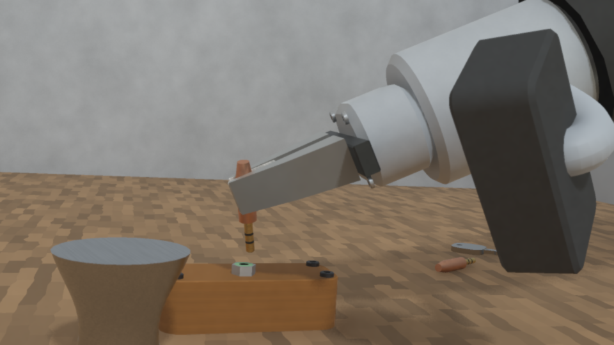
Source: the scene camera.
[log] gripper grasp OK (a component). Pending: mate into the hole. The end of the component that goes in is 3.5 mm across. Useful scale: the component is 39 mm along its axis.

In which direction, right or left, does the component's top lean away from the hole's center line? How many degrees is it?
7 deg left
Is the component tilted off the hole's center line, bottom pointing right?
Yes
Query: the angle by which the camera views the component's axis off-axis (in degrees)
63
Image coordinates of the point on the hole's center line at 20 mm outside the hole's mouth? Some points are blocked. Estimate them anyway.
[246, 215]
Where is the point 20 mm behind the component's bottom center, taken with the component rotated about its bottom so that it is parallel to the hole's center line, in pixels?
[253, 202]
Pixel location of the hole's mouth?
[243, 264]
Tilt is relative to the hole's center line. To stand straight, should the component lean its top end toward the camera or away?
away
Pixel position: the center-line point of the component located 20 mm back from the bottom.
[246, 206]
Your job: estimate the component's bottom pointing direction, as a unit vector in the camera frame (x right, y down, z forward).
[0.04, 0.93, 0.36]
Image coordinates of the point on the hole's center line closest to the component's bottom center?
[244, 250]
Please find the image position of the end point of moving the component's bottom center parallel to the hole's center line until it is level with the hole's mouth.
[249, 265]
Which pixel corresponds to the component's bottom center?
[250, 251]
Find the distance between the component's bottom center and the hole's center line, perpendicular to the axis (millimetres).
2.7
